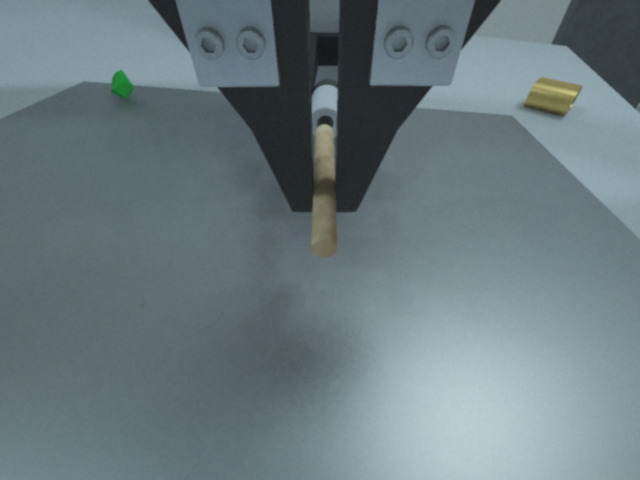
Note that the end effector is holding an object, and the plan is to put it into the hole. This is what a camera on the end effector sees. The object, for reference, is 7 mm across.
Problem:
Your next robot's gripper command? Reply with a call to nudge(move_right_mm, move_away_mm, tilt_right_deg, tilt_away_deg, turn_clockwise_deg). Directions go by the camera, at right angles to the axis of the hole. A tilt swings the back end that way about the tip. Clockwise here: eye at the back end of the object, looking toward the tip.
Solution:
nudge(0.1, 1.4, -2, 1, 0)
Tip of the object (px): (324, 132)
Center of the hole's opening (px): (325, 124)
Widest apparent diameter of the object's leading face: 18 px
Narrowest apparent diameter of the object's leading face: 16 px
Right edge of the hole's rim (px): (333, 124)
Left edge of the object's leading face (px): (315, 132)
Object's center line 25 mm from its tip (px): (324, 169)
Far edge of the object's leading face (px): (323, 140)
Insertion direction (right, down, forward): [0.05, -0.74, 0.67]
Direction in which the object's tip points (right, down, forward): [0.01, -0.73, 0.68]
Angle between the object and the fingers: 90°
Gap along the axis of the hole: 9.4 mm
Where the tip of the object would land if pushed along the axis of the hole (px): (325, 121)
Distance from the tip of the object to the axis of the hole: 1.4 mm
